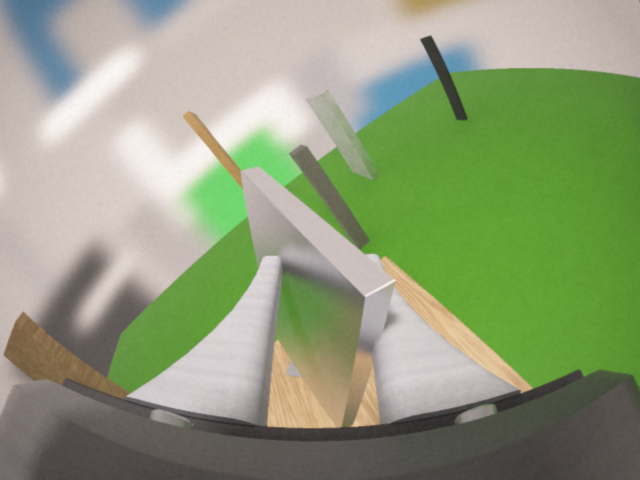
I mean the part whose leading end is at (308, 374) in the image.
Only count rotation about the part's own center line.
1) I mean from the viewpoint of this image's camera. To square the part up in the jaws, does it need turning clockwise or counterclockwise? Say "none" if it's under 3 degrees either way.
Clockwise
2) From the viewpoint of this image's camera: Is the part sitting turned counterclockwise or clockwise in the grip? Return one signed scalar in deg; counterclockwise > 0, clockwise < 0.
31
